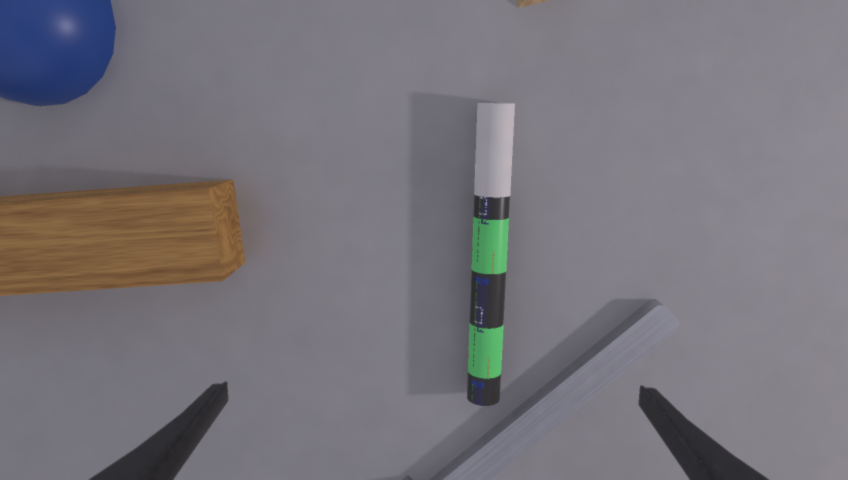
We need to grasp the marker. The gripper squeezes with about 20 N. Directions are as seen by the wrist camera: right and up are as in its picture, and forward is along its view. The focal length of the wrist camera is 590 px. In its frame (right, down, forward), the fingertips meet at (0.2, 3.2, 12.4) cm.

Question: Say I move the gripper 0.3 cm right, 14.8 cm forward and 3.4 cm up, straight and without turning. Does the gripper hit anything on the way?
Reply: No.

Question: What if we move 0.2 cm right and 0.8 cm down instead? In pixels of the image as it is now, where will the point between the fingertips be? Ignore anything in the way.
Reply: (441, 431)

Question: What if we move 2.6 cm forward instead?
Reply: (430, 366)
